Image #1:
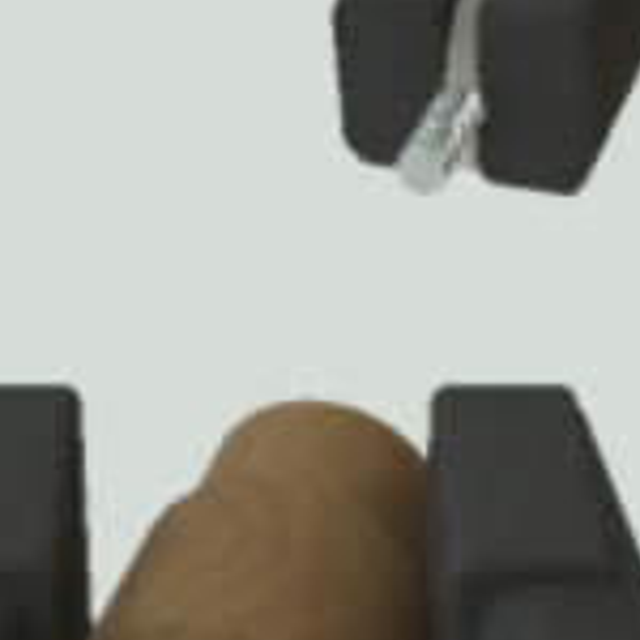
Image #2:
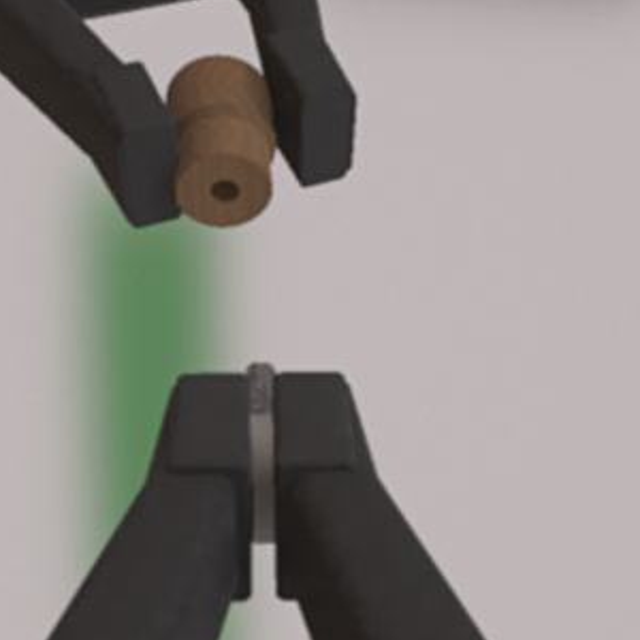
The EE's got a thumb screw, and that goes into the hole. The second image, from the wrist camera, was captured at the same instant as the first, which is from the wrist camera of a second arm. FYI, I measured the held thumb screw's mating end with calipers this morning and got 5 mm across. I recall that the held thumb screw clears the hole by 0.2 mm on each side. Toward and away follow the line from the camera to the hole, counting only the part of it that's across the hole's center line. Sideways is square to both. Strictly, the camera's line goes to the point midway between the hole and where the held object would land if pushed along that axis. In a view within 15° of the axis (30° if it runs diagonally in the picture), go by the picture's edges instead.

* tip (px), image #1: (420, 173)
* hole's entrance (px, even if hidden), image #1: (328, 501)
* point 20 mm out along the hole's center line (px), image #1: (390, 366)
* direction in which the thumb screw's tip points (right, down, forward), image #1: [-0.34, 0.52, -0.79]
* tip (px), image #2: (260, 370)
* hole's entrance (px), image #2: (224, 192)
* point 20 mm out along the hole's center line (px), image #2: (228, 266)
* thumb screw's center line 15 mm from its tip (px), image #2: (261, 445)
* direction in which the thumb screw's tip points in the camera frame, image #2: [-0.03, -0.70, 0.72]
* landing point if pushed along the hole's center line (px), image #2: (244, 175)
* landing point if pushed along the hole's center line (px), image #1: (280, 450)

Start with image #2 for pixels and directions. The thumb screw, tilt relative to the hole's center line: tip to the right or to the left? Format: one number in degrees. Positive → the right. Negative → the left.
3

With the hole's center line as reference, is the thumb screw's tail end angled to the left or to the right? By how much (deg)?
3° left

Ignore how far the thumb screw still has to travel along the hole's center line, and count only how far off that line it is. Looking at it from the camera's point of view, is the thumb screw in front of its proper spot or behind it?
front

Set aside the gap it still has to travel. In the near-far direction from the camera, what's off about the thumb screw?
It's too near the camera.

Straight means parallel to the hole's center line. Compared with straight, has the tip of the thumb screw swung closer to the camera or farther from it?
farther

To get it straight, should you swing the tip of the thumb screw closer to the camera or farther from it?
closer

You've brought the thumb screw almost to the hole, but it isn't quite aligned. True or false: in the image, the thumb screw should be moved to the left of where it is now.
True

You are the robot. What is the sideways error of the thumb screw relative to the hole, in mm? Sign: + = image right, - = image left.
+4.0 mm

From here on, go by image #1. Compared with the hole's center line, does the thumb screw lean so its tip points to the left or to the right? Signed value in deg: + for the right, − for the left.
-2

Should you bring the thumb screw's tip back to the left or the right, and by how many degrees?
The right, 2°
